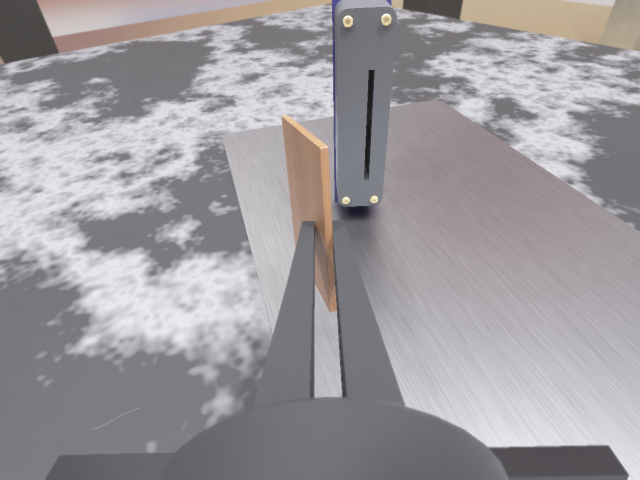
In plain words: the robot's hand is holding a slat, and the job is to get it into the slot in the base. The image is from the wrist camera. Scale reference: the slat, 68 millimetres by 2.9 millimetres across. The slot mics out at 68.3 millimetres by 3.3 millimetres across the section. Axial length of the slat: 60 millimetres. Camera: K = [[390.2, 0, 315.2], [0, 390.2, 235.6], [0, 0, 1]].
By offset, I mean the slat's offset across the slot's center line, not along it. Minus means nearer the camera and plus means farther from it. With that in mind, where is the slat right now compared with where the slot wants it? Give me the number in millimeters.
+2 mm
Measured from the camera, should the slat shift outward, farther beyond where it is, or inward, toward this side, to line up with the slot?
Inward
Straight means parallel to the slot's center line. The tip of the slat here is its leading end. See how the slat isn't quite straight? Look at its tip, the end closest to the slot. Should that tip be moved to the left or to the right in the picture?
Right
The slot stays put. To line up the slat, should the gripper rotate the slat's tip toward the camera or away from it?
Rotate the tip 11° toward the camera.
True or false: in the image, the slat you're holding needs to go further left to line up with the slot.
False
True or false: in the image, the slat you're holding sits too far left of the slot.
True
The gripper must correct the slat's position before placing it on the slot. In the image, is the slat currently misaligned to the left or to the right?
To the left
